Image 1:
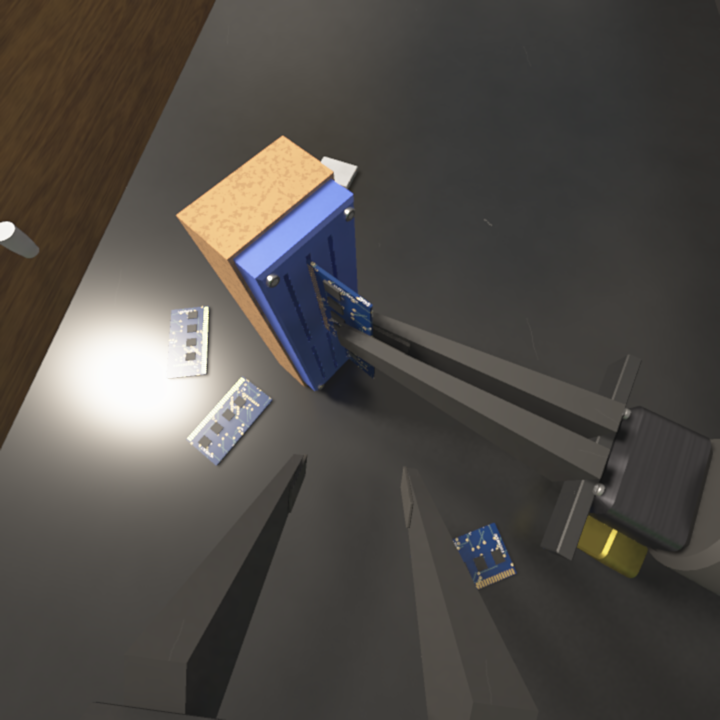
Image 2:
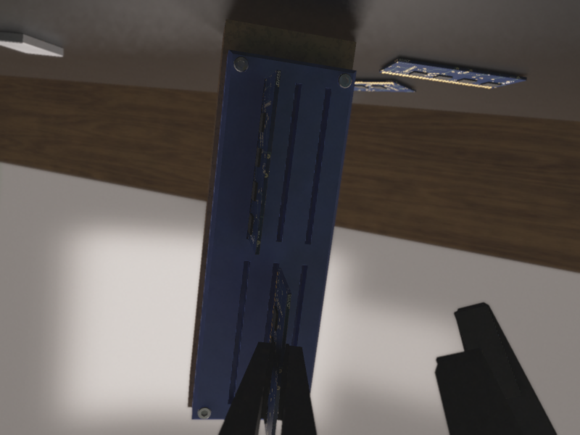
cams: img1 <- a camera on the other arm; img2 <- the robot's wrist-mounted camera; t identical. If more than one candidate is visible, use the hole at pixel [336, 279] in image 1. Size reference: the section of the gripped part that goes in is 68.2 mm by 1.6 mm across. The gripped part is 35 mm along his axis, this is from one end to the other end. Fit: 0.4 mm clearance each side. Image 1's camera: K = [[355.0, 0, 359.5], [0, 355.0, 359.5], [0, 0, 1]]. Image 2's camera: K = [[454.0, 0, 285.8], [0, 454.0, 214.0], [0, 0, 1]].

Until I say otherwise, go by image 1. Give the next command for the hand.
Swing the gripped part's rear end 3° down in the image, pivoting on its leading end. Move the gripped part 13.8 mm up in the image and 6.0 mm farther from the camera. Then guide it straight in.
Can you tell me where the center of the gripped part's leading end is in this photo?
[318, 299]
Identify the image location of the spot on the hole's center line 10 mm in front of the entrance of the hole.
[350, 290]
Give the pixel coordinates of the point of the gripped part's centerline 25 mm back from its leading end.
[355, 327]
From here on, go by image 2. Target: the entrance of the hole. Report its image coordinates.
[238, 334]
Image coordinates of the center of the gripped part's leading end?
[271, 339]
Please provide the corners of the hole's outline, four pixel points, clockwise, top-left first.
[244, 262], [249, 262], [233, 402], [228, 402]
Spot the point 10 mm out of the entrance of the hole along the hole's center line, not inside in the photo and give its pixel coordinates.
[240, 343]
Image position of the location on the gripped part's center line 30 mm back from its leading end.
[278, 371]
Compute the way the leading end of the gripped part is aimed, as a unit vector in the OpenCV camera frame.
[-0.12, -0.16, 0.98]
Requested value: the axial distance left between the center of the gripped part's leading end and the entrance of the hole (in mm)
1.8 mm
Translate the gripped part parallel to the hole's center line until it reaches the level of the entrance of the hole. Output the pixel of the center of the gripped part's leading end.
[270, 337]
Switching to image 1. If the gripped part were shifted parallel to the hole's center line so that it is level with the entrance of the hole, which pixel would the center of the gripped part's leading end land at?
[315, 297]
